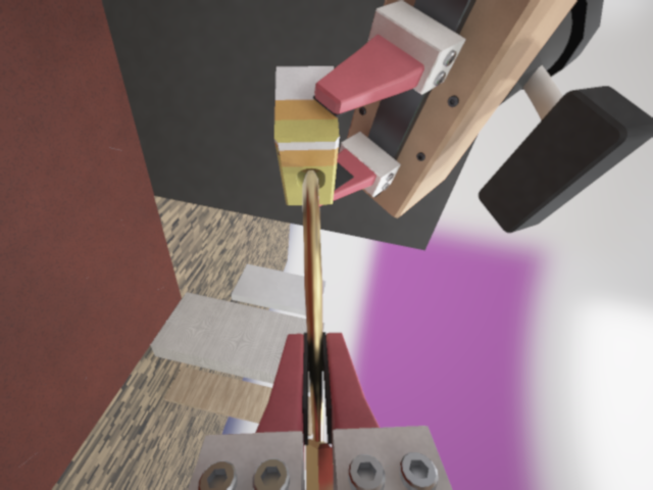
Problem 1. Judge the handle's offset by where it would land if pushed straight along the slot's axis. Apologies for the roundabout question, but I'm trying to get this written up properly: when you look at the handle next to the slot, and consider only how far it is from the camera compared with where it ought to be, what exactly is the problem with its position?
It's too close to the camera
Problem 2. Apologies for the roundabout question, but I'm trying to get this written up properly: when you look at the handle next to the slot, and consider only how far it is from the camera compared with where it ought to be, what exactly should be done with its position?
Move it farther from the camera
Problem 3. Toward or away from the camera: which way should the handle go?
Away from the camera
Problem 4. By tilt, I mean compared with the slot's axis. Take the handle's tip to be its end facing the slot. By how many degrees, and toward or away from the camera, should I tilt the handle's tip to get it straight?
2 degrees, toward the camera.
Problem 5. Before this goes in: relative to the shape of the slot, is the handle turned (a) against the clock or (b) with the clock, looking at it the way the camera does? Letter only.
b
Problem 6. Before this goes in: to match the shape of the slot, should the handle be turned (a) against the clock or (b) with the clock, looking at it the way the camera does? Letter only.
a
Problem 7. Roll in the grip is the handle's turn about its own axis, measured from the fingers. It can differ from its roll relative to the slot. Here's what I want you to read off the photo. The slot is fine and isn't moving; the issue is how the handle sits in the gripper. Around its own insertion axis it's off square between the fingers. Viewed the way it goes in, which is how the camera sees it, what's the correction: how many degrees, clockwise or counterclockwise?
18 degrees counterclockwise
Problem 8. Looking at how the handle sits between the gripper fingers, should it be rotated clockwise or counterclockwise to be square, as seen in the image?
Counterclockwise
